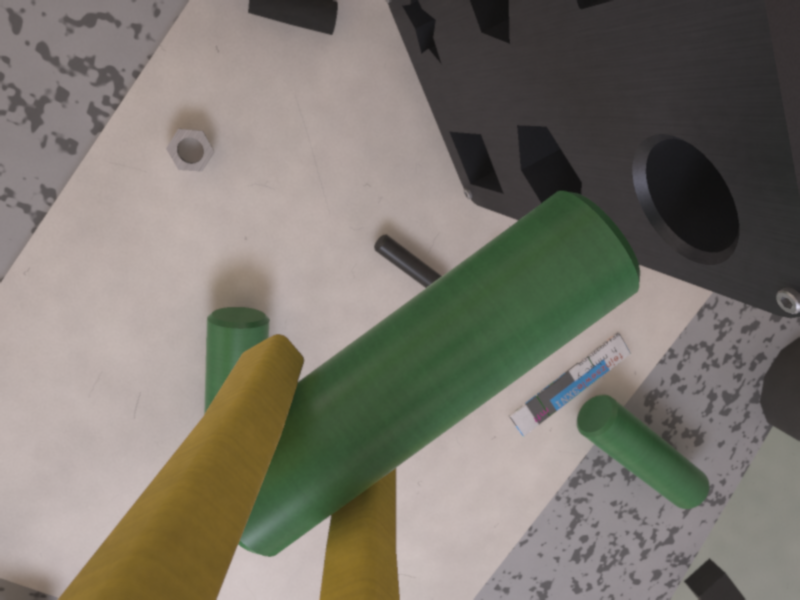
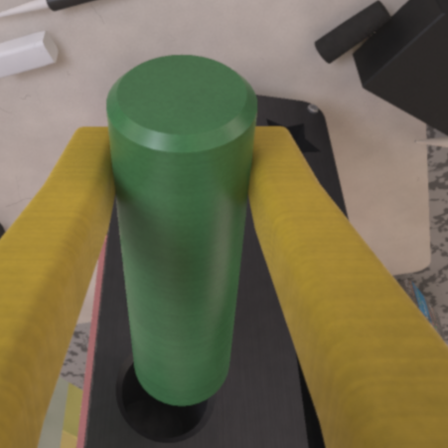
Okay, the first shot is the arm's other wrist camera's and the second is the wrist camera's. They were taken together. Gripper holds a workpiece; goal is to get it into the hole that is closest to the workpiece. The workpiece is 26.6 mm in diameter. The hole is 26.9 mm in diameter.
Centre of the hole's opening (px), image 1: (681, 201)
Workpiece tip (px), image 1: (602, 237)
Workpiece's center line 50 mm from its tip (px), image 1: (409, 378)
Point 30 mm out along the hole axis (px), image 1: (562, 267)
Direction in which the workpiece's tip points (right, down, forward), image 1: [0.81, -0.59, -0.01]
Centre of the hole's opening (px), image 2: (166, 389)
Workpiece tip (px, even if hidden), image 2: (181, 361)
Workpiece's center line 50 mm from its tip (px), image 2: (181, 252)
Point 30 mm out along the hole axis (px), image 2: (182, 345)
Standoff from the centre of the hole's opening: 19.5 mm
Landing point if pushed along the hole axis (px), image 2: (171, 389)
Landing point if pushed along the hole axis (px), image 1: (679, 194)

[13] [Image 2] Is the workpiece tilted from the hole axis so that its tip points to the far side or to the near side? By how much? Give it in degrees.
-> Near side, 0.1°

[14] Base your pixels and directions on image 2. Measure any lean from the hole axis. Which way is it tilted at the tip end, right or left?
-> right

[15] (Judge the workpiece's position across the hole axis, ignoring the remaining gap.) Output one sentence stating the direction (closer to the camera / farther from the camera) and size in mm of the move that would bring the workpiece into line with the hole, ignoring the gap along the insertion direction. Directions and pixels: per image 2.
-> Move it 0.7 mm closer to the camera.
